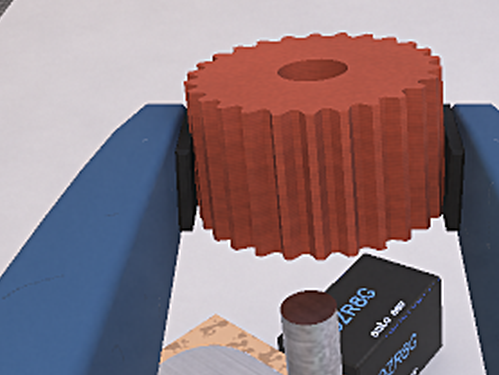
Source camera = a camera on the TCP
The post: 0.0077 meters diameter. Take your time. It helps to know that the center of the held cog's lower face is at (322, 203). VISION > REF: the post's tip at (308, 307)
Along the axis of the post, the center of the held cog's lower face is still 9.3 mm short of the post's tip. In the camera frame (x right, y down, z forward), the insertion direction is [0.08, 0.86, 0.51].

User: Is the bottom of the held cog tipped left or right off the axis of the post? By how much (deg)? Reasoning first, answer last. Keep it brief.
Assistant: Bottom at (322, 203)
10 mm back along its center line: (317, 136)
If it were straight, that would be at (317, 141)
The difference has a component of 0.9 px right
At about 7.4 px/mm, that's 0.9 / 7.4 = 0.1 mm
Its top leans asin(0.1 / 10) = 1° that way, so its bottom points left
=> left, 1°
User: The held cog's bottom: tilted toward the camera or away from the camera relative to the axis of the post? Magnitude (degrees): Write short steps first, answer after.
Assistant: If it were straight, the held cog would be seen about 58° from end-on
It's seen about 65° from end-on
Its top leans 65 - 58 = 7° away from the camera, so its bottom points toward the camera
=> toward, 7°
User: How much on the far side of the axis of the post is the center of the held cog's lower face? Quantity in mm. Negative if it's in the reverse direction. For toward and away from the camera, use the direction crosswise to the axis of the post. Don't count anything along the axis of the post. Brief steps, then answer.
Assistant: Bottom at (322, 203), post at (308, 307)
Gap along the axis ≈ 9.3 mm
Pushed straight on, it lands at (327, 258)
Its miss has a component of 47.1 px away from the camera
Scale that way ≈ 4.27 px/mm
Offset = 47.1 / 4.27 = 11.0 mm
=> 11.0
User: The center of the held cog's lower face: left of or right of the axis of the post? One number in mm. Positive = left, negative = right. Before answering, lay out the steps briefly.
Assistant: Bottom at (322, 203), post at (308, 307)
Gap along the axis ≈ 9.3 mm
Pushed straight on, it lands at (327, 258)
Its miss has a component of 22.9 px right
Scale that way ≈ 7.19 px/mm
Offset = 22.9 / 7.19 = 3.2 mm
=> -3.2
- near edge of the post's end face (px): (309, 325)
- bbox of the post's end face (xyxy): [280, 290, 336, 325]
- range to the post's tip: 15.7 cm
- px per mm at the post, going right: 7.4
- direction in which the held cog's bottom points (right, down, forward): [0.07, 0.92, 0.39]
